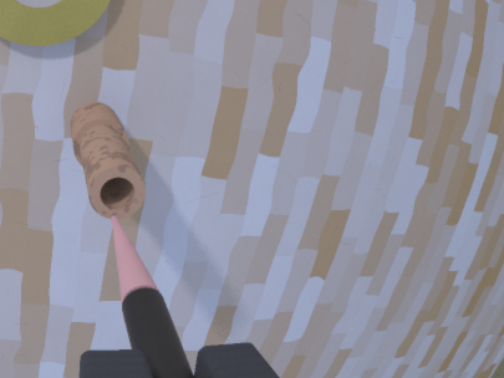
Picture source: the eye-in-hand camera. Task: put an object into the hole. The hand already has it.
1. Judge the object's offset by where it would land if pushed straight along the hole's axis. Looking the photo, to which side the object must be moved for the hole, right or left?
Right
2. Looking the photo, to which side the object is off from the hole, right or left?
Left
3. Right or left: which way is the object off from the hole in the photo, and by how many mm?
Left, 2.5 mm
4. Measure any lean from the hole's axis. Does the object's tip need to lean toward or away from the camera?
It needs to lean toward the camera.
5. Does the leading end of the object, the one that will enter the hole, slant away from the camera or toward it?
away
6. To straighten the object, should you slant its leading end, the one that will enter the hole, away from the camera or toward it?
toward
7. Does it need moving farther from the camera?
No.
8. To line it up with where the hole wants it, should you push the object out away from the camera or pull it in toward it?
Pull in
